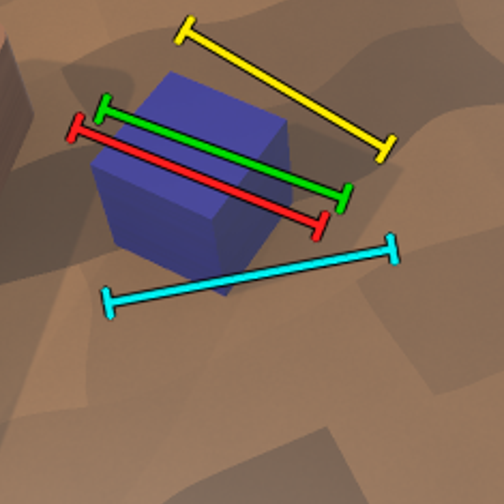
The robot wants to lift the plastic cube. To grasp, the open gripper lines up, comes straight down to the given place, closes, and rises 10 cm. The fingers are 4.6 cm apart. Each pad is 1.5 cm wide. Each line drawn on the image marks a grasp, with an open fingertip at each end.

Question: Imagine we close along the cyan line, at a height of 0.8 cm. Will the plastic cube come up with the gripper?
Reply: No.
